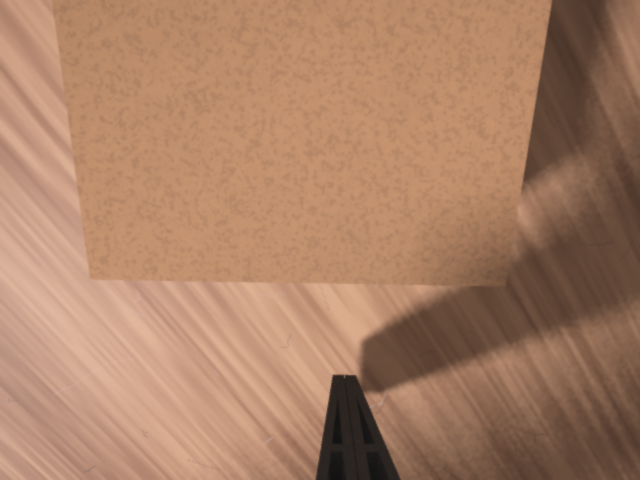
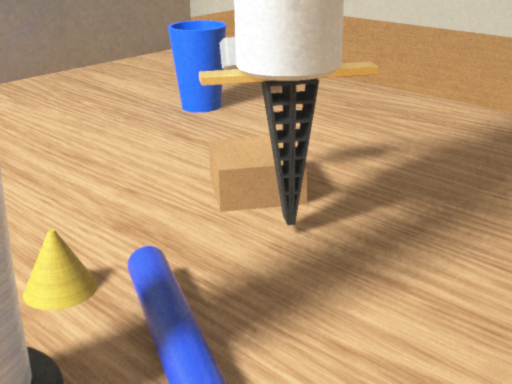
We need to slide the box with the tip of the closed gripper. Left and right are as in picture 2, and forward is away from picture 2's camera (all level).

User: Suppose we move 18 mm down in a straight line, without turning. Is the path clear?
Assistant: No
